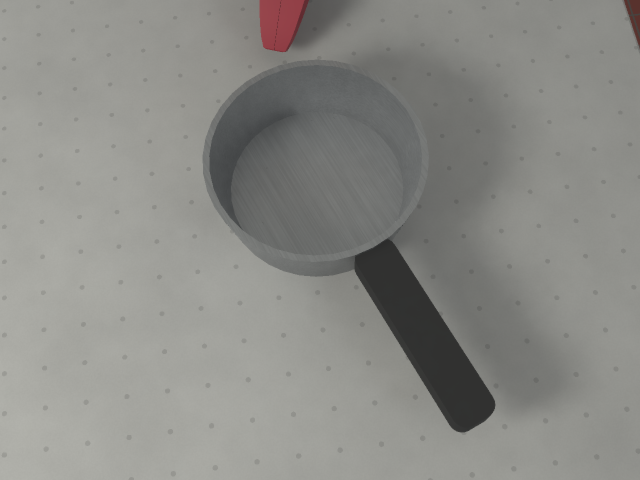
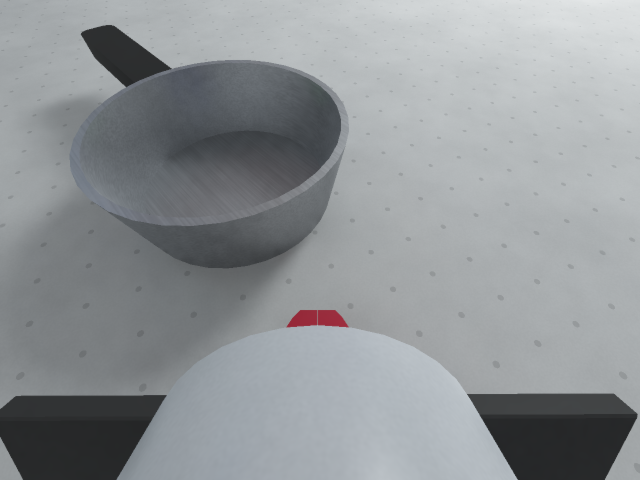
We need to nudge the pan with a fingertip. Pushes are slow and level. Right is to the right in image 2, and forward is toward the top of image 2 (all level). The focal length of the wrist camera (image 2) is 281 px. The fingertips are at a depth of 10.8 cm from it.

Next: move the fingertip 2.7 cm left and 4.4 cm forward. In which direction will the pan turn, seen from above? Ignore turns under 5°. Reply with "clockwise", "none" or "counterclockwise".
none
